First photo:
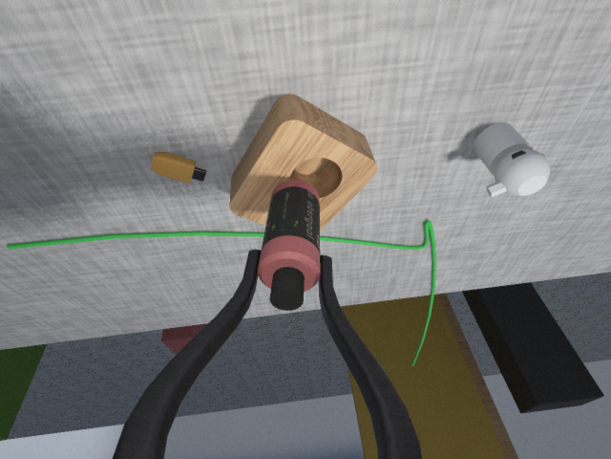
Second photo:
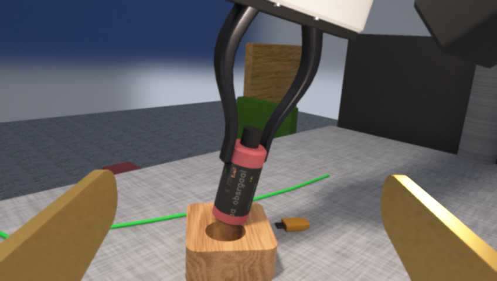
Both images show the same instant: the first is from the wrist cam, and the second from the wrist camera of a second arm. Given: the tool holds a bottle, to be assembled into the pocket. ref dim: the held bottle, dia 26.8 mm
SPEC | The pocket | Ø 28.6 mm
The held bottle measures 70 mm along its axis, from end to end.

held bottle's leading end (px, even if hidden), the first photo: [295, 198]
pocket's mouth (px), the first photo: [316, 179]
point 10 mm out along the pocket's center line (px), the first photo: [318, 191]
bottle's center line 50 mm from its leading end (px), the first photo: [289, 263]
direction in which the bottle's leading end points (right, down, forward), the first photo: [0.03, -0.65, 0.76]
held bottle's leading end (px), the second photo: [229, 217]
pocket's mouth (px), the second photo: [225, 230]
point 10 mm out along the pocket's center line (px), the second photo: [226, 217]
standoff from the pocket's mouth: 2.4 mm
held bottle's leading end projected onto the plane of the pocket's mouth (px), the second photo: [228, 219]
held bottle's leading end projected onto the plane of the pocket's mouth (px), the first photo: [295, 195]
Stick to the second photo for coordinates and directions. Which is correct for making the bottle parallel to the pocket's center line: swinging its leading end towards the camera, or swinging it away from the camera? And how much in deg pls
towards, 2°
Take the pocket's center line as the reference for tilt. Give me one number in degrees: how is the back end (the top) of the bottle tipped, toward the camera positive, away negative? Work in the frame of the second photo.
+2°
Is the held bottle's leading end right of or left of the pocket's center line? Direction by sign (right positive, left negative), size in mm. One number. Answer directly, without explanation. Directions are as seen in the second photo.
2.0
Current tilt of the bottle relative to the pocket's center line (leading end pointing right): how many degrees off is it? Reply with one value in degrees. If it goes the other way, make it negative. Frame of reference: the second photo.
-11
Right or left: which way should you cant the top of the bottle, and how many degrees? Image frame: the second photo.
Left, 11 degrees
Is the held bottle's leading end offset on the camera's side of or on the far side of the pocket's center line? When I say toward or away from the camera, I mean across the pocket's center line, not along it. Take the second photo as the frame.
far side
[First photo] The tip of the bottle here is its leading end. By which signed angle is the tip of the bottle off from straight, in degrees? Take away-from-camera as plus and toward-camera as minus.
+9°
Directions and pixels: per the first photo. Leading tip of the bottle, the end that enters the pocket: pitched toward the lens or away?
Away
